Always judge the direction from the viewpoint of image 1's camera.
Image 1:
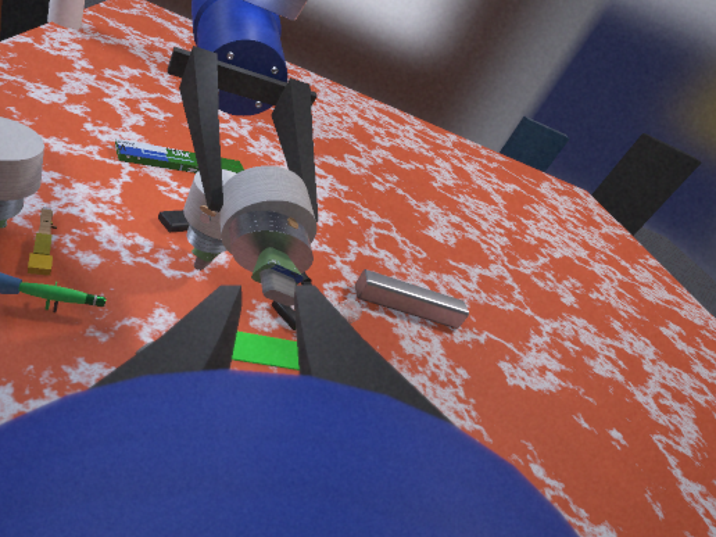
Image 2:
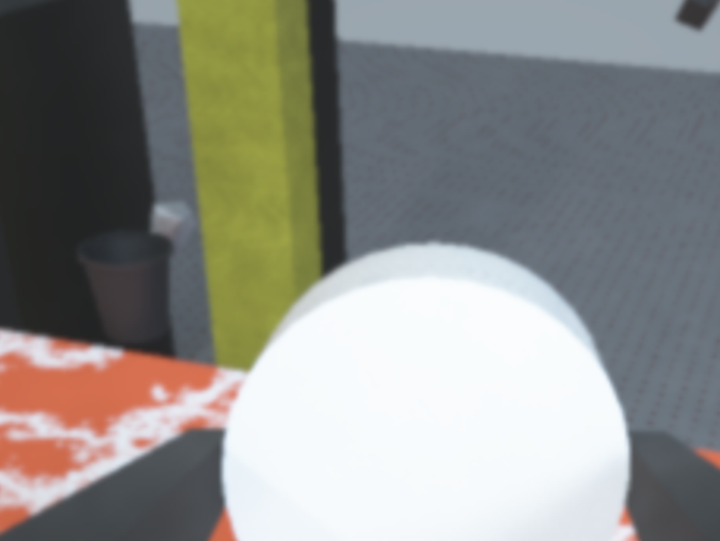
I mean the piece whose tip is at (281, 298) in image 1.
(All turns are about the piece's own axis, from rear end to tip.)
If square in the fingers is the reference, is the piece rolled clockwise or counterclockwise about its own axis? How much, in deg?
clockwise, 19 deg
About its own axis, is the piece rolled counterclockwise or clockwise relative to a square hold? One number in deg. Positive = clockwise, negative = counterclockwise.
19
